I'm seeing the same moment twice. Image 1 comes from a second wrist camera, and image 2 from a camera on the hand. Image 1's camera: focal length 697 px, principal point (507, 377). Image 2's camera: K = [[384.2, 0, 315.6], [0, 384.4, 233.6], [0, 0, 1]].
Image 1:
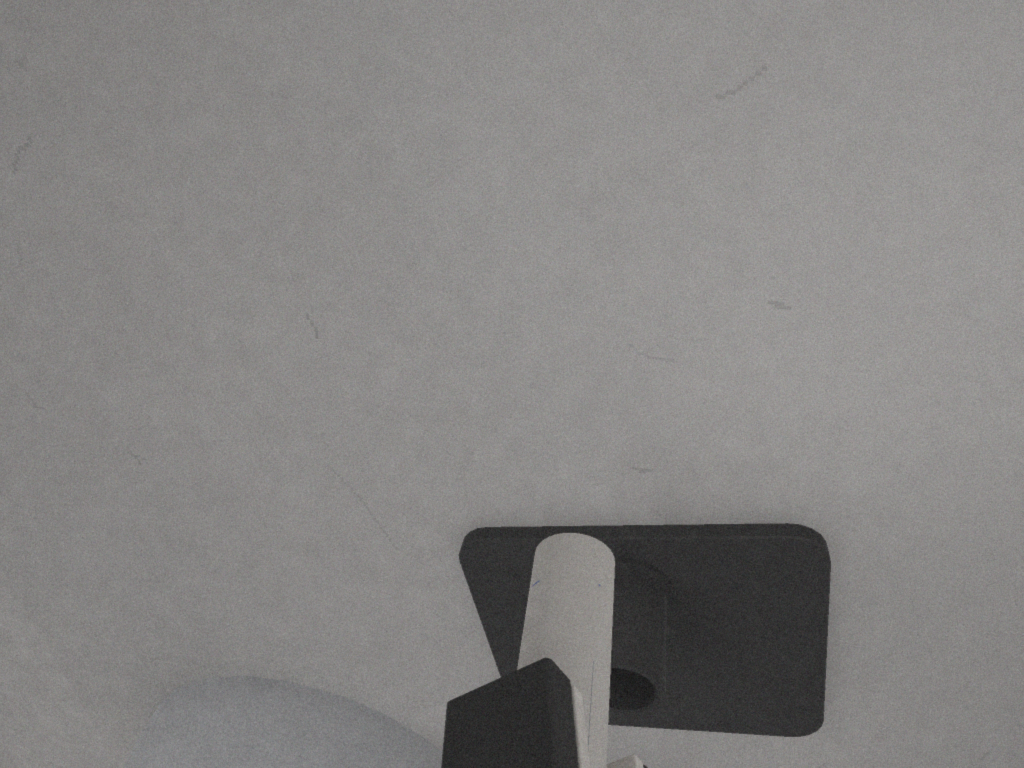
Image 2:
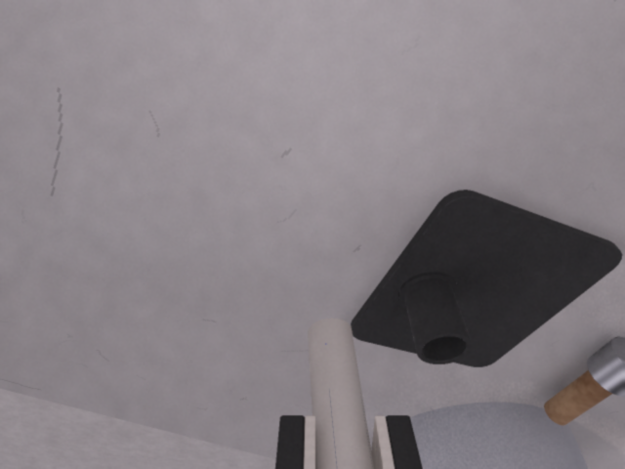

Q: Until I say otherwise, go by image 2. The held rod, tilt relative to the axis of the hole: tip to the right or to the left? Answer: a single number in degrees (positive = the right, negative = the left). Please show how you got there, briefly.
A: Tip at (329, 331)
30 mm back along its center line: (341, 435)
If it were straight, that would be at (332, 435)
The difference has a component of 7.9 px to the right
At about 4.06 px/mm, that's 7.9 / 4.06 = 1.9 mm
Its tail end leans asin(1.9 / 30) = 4° that way, so its tip points to the left
=> -4
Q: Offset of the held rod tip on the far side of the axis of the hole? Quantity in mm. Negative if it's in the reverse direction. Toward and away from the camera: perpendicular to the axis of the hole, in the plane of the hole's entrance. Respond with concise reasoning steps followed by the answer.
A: Image 2: tip at (329, 331), hole at (444, 349)
Image 1: tip at (574, 559), hole at (619, 691)
Let g be the gap along the axis, d the offset away from image 2's camera, and s the offset to the right in image 2
s ≈ -34.3 mm
In image 2 it looks -11.4 mm out along the axis: 0.86 g + 0.51 d + 0.08 s = -11.4
In image 1 it looks -8.8 mm across the axis (right is positive): -0.73 d + 0.68 s = -8.8
Solving: g = 1.7 mm, d = -19.9 mm
=> -19.9
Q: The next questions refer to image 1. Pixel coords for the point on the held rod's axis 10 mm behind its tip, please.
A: (569, 611)
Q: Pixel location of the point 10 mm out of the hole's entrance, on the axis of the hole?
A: (616, 740)
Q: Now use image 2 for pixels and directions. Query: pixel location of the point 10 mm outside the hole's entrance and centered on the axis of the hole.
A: (452, 378)
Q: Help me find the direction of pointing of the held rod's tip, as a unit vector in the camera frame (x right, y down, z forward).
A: [-0.07, -0.65, 0.76]
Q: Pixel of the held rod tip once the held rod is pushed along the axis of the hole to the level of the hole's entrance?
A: (329, 327)
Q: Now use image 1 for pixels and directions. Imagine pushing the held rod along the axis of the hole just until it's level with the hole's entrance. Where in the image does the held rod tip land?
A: (575, 551)
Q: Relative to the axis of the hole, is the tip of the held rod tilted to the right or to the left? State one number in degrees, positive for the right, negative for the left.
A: -2
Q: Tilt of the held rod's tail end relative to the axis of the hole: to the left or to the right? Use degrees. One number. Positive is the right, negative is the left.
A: 2
